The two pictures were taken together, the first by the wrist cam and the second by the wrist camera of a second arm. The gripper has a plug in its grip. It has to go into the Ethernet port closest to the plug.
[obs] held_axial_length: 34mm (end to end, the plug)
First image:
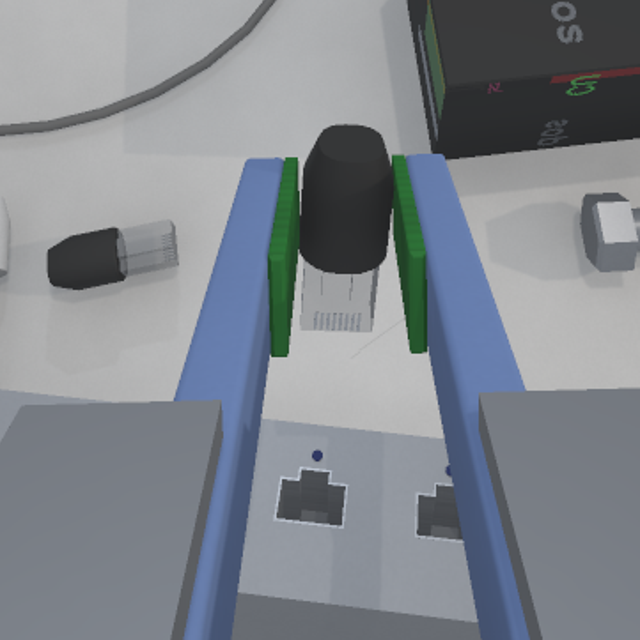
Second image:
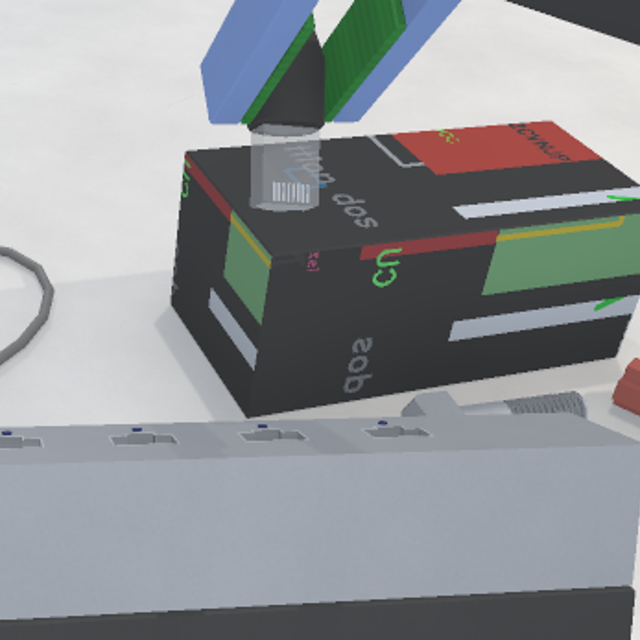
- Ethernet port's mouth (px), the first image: [311, 502]
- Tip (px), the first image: [335, 317]
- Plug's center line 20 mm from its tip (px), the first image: [344, 218]
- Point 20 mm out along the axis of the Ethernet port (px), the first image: [311, 442]
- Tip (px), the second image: [284, 206]
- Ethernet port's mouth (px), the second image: [272, 436]
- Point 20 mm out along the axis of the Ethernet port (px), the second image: [275, 334]
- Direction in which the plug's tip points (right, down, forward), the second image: [-0.01, 1.00, 0.03]
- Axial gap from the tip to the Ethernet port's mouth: 4.39 cm
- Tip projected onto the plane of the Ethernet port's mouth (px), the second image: [277, 427]
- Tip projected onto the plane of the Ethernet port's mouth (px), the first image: [332, 461]

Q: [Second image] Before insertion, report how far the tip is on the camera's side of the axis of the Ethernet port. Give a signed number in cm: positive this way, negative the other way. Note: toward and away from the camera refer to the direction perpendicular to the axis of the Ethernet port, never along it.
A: -0.83

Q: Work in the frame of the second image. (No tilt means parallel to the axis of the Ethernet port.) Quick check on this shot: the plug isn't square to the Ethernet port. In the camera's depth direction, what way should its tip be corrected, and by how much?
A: Away from the camera, 11°

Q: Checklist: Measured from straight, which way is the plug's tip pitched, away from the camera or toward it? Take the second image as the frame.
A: The tip is pitched 11° toward the camera.

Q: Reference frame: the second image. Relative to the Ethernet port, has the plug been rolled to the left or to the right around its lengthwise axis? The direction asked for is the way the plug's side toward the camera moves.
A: Right

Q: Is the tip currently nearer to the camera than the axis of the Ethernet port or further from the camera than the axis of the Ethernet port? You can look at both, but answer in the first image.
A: Further

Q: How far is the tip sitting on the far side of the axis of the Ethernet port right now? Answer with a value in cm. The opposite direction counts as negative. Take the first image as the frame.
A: 0.75

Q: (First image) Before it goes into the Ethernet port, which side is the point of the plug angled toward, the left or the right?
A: It's angled toward the left.

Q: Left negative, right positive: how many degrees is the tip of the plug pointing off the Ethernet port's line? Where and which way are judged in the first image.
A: -3°
